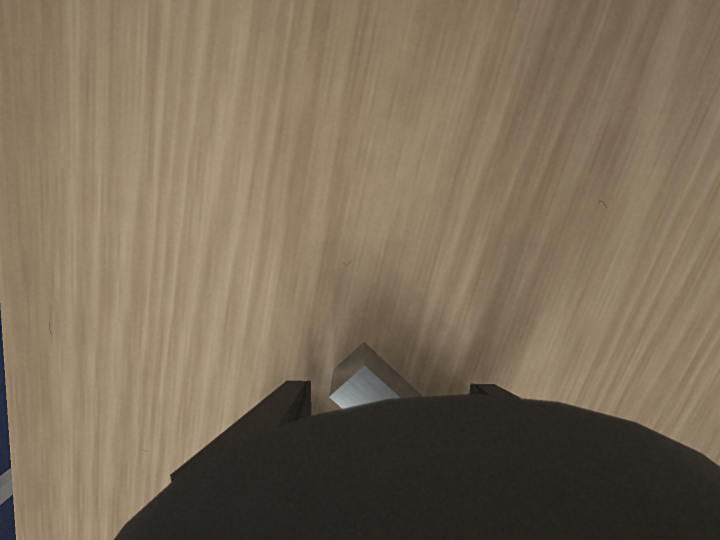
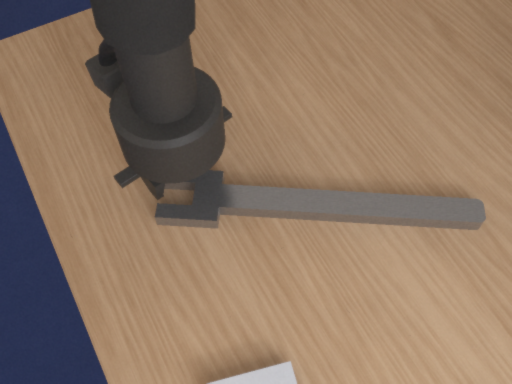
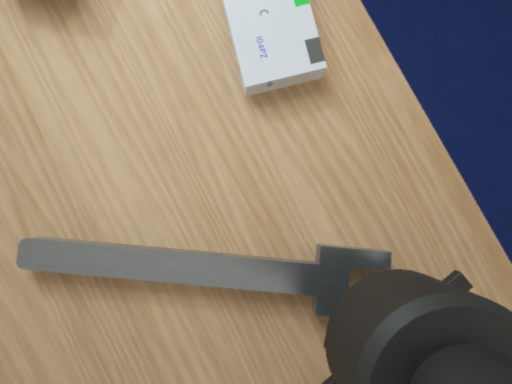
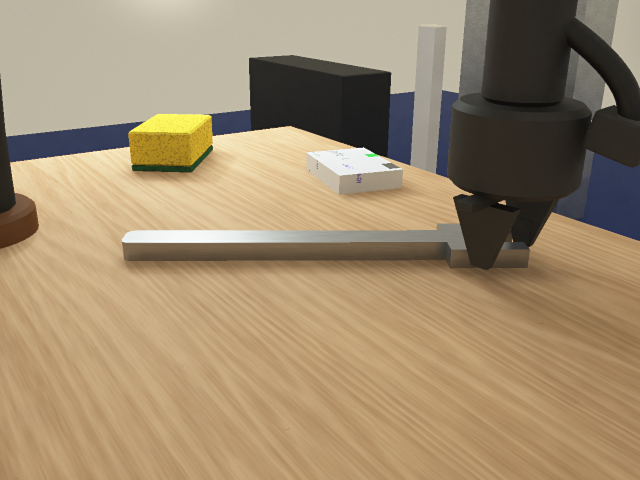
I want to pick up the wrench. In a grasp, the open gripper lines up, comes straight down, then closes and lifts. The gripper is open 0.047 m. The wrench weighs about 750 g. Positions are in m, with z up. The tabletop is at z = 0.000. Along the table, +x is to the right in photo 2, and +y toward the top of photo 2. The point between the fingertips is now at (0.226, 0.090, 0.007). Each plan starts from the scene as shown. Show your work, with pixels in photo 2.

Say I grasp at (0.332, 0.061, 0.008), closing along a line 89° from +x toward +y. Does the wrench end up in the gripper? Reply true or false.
Open fingertips: (304, 227) and (302, 180)
Their height above the table: 0.008 m
Way in: clear.
The fingers overlap it by 0.005 m from their tips.
Width at the pads: 0.023 m
Once gripped, the pads press on it head-on.
Weight: about 750 g
Center of mass: (304, 204), 0.001 m horizontally from the middle of where it's gripped
The pads can hold that.
Answer: true

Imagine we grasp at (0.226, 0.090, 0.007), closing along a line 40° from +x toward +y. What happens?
Open fingertips: (160, 191) and (203, 163)
Their height above the table: 0.007 m
Way in: clear.
The fingers overlap it by 0.006 m from their tips.
Width at the pads: 0.032 m
Once gripped, the pads press on it about 5° from head-on.
Weight: about 750 g
Center of mass: (304, 204), 0.112 m horizontally from the middle of where it's gripped
That's more twist than the pads can resist.
Answer: It swings in the fingers, since they grip too far from its center of mass.
